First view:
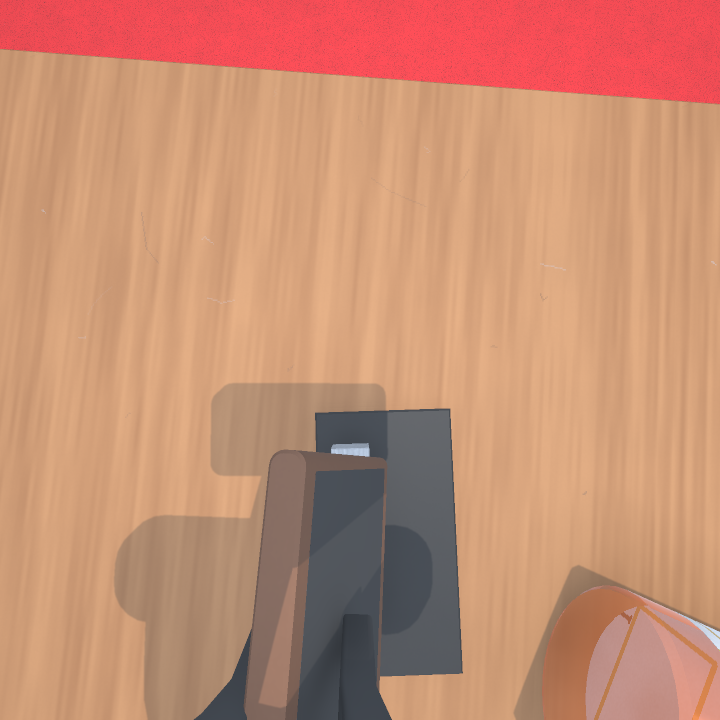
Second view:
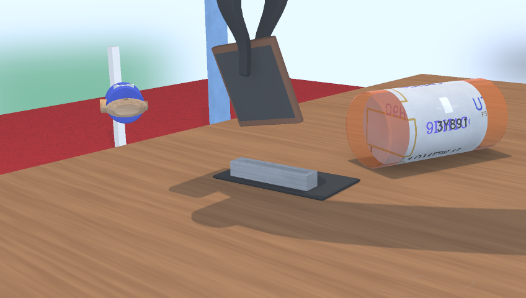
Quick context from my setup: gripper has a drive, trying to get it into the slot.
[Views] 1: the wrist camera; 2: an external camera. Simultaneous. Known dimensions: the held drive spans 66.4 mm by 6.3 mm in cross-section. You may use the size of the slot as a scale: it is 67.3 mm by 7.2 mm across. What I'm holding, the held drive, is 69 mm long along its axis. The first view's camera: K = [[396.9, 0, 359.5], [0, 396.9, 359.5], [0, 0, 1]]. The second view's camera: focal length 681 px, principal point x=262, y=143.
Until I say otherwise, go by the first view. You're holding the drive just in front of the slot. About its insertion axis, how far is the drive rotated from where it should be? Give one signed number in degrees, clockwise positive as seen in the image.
+4°
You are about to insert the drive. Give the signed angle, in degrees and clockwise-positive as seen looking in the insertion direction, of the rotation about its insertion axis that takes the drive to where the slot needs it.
-4°
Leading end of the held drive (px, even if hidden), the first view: x=373, y=571
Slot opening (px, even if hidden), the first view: x=353, y=548
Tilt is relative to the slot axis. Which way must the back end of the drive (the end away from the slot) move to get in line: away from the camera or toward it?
Away from the camera
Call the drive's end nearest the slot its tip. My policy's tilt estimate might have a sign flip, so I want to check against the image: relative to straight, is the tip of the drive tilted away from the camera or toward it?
The tip is tilted away from the camera.
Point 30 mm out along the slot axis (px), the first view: x=351, y=588
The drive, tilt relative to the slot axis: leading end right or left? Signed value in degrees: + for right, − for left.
14
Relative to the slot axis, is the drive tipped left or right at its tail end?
Left
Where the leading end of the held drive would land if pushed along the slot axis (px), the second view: x=271, y=162
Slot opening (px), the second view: x=272, y=165
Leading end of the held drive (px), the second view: x=270, y=123
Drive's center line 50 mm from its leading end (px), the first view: x=313, y=640
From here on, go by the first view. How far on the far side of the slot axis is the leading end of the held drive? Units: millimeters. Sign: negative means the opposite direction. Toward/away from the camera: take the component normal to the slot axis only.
-5.8
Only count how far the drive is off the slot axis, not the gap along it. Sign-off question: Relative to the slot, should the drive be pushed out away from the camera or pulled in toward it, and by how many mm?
Out away from the camera, 5.8 mm
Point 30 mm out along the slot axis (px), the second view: x=271, y=128
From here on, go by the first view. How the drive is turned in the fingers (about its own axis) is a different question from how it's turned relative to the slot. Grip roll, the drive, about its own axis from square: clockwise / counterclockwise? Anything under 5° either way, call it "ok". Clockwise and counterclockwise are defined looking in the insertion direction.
ok
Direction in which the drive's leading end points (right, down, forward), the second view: [0.32, 0.89, 0.32]
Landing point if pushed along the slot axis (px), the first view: x=370, y=532
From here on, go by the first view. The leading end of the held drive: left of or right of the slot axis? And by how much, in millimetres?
Right, 6.7 mm
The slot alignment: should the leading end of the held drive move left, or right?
Left
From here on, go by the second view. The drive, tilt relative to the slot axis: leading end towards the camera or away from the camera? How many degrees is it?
Away, 5°
